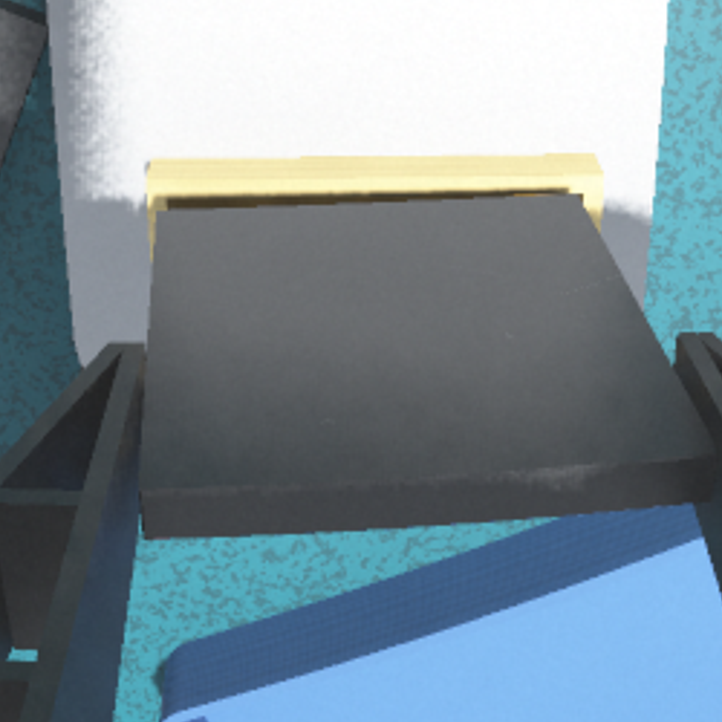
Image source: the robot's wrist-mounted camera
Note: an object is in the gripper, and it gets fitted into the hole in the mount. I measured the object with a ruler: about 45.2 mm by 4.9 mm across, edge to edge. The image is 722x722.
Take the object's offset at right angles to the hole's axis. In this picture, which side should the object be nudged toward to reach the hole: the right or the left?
It should be nudged toward the right.
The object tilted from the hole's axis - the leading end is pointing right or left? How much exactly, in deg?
Left, 4 degrees
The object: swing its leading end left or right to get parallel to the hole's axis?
Right
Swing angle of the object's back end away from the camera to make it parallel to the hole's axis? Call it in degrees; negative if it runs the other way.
0
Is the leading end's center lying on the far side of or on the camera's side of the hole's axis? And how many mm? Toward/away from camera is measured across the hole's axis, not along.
Camera's side, 1.6 mm
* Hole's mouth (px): (376, 219)
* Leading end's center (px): (369, 223)
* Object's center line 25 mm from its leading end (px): (397, 339)
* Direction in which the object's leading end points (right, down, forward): [-0.10, -0.32, 0.94]
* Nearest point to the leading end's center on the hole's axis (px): (377, 235)
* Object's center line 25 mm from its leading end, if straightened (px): (378, 339)
